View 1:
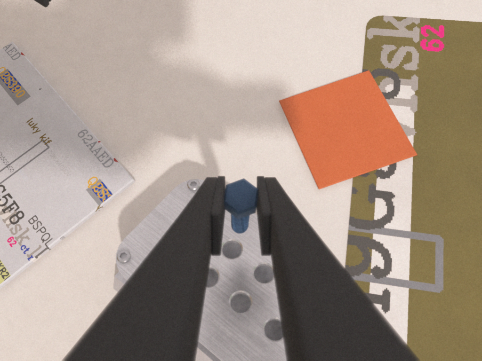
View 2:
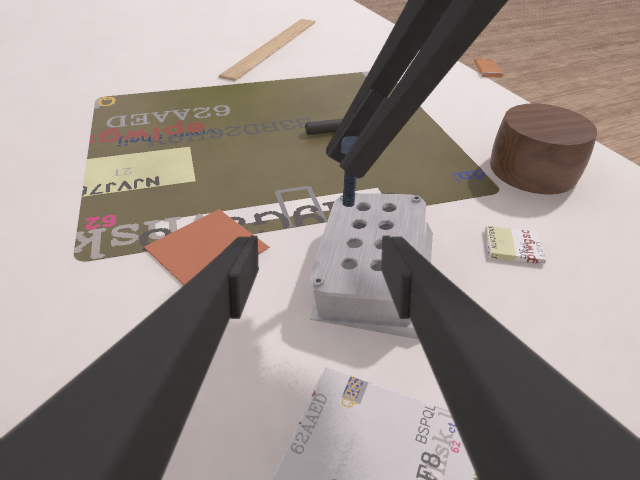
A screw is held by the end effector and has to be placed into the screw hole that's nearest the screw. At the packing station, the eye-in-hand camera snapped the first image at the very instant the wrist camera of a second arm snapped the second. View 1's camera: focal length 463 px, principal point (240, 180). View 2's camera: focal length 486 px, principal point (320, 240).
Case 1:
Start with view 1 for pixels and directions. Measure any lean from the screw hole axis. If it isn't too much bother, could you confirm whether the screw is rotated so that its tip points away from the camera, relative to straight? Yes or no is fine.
Yes

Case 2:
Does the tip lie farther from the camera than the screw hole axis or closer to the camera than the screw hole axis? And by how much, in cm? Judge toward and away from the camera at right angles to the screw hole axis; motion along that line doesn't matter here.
closer, 0.02 cm

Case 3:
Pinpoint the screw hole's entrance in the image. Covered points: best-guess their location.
(231, 249)

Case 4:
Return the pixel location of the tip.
(239, 225)

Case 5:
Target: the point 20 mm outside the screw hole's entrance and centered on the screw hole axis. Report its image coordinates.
(230, 227)

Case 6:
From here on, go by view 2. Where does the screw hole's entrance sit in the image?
(354, 242)

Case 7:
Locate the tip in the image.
(348, 204)

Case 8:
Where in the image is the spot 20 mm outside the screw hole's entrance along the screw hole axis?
(351, 210)

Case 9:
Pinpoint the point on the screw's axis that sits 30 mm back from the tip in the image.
(352, 145)

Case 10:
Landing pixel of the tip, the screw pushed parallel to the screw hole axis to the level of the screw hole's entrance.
(351, 239)

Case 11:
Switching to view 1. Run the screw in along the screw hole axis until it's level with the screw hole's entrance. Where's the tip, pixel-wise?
(239, 249)
